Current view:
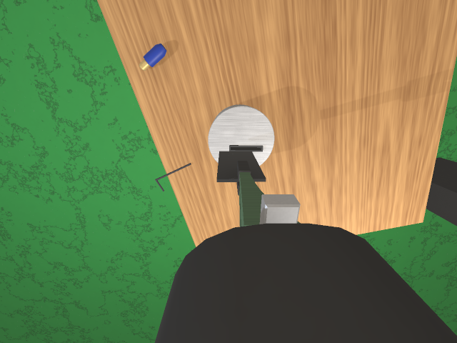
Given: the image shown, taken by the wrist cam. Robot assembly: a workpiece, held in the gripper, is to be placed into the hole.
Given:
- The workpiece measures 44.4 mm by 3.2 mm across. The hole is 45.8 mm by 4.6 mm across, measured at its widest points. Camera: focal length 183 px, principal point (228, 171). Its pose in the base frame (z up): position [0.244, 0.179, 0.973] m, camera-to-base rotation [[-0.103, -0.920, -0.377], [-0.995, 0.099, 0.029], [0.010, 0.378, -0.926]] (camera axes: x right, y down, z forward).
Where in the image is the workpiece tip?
(235, 152)

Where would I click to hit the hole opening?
(246, 148)

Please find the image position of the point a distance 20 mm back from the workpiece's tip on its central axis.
(236, 156)

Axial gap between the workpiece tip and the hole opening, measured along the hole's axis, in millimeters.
Unclear from this far: probably 0 to 27 mm. A closer look would settle it.

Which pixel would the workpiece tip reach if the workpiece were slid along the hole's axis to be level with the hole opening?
(234, 147)

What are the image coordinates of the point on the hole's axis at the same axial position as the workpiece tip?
(247, 153)

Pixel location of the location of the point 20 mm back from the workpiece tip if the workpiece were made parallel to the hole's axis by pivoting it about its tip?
(236, 156)

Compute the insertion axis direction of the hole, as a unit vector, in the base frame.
[0.00, 0.00, -1.00]

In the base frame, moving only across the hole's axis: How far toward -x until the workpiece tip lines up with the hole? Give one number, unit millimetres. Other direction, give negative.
3.1

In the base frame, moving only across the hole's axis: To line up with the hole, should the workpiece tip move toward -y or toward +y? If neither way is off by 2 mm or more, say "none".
-y

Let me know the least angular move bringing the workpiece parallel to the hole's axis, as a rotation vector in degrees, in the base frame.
[-1, 0, 0]

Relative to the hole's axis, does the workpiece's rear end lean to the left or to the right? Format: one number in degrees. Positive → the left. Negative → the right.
-0.7

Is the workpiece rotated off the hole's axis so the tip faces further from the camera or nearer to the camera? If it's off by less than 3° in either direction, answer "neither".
neither

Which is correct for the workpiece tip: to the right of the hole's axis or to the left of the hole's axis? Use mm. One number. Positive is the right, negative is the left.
-15.8

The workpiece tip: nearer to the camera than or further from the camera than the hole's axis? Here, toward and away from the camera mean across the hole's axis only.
Nearer

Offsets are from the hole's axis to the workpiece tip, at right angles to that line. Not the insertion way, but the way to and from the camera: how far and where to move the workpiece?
6.1 mm farther from the camera
